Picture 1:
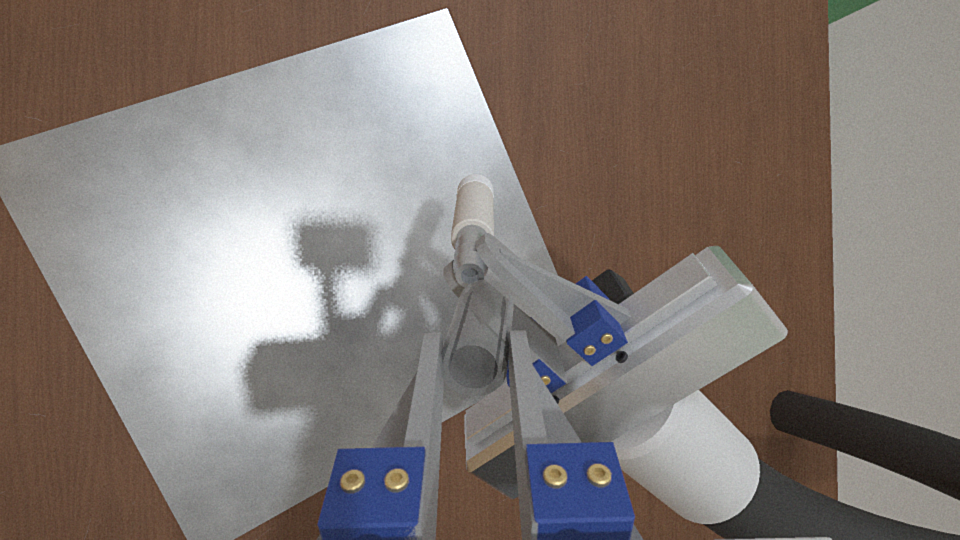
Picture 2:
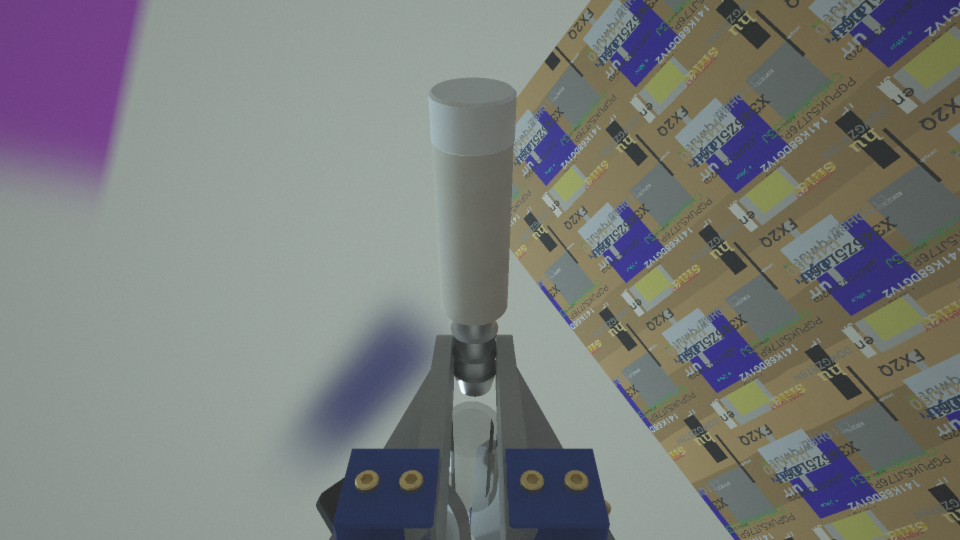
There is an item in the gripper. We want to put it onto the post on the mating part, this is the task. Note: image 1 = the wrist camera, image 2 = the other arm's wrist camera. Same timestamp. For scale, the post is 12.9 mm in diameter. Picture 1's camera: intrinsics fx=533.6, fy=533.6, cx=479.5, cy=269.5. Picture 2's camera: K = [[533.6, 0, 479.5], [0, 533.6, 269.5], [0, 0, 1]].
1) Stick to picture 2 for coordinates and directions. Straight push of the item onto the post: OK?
Not yet. Tilt the item's rear end 8.5 degrees toward the camera, pivoting on its leading end. Move the item 1 mm right and 7 mm away from the camera. Then slide it straight on.
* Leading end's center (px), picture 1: [486, 304]
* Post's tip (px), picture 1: [469, 275]
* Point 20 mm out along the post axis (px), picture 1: [467, 306]
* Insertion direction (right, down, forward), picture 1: [0.02, -0.48, 0.88]
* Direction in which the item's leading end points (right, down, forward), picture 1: [0.10, -0.36, 0.93]
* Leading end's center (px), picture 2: [471, 428]
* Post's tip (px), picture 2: [474, 383]
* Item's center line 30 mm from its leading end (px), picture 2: [470, 473]
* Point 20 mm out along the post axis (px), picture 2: [475, 426]
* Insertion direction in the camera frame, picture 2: [0.00, -0.81, -0.59]
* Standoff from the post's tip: 11 mm
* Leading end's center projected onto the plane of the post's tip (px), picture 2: [471, 403]
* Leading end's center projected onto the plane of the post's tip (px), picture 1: [486, 288]

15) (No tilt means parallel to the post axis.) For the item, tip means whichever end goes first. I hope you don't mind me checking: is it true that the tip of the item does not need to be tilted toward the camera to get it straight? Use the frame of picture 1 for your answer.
No

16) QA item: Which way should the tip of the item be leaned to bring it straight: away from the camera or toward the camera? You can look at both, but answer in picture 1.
The tip should be leaned 6.8° toward the camera.
